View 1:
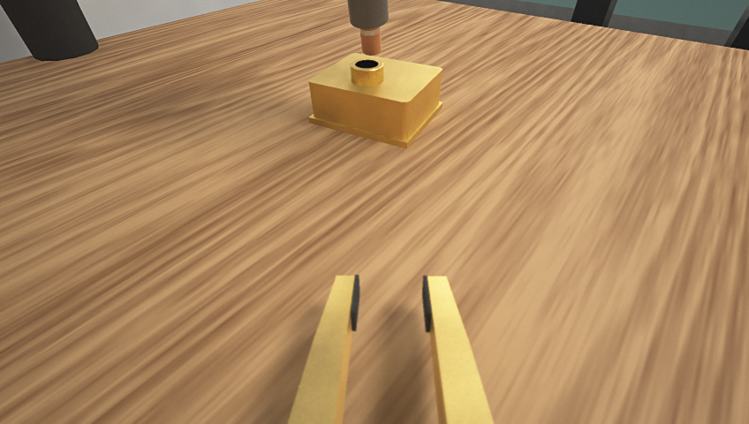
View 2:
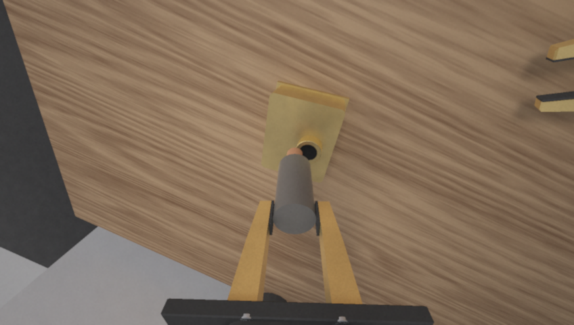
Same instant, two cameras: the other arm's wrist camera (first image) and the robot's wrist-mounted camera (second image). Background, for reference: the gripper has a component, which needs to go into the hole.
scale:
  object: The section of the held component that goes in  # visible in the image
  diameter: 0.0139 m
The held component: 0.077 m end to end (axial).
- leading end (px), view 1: (371, 50)
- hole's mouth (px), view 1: (366, 63)
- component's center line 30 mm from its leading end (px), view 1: (368, 5)
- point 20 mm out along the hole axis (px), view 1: (365, 32)
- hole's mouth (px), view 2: (308, 152)
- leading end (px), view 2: (294, 154)
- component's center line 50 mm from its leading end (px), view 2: (294, 190)
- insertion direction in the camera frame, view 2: [0.23, -0.53, 0.81]
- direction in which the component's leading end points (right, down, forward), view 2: [0.04, -0.54, 0.84]
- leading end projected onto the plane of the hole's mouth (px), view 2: (295, 151)
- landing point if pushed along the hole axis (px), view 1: (372, 58)

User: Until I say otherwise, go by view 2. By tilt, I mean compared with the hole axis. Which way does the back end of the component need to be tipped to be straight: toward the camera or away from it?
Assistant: The back end needs to be tipped away from the camera.

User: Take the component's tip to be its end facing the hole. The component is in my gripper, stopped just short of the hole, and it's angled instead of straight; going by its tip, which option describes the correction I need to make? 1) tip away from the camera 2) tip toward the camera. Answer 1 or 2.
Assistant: 2

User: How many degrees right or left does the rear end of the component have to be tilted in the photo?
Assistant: 11° left.

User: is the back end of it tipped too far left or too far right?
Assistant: right
